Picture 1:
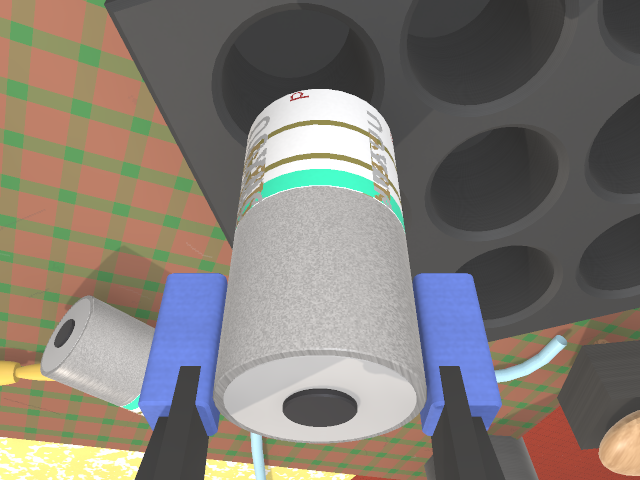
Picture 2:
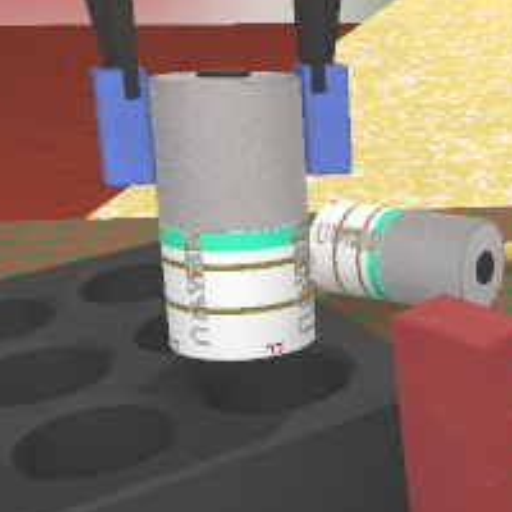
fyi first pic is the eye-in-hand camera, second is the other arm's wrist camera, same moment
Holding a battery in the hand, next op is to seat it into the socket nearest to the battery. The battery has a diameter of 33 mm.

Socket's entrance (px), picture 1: [299, 91]
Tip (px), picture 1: [320, 150]
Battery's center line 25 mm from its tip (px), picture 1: [320, 231]
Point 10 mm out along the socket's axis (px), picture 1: [302, 114]
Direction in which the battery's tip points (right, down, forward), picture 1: [0.00, -0.75, 0.66]
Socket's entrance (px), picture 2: [274, 375]
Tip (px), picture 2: [244, 340]
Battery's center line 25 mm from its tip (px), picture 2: [236, 236]
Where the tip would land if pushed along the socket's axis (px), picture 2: [247, 358]
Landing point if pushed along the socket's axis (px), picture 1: [318, 139]

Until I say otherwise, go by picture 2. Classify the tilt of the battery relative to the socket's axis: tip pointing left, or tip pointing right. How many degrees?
4.3° left

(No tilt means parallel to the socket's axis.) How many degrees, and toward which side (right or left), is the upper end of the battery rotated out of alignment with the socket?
4.3° to the right

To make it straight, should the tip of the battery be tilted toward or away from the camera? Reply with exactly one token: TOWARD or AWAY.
AWAY

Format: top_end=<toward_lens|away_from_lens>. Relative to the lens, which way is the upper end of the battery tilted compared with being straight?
top_end=away_from_lens

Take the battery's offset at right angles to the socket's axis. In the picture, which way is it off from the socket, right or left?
left

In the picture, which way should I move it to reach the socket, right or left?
right

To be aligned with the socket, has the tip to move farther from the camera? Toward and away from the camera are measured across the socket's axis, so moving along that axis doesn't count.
No

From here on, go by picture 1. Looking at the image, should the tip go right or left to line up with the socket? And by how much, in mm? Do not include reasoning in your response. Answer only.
3 mm left

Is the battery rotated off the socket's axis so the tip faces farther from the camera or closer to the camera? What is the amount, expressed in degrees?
5.9° closer

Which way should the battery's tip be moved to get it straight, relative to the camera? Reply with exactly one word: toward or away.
away

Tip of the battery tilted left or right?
Right

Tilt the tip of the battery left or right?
Left
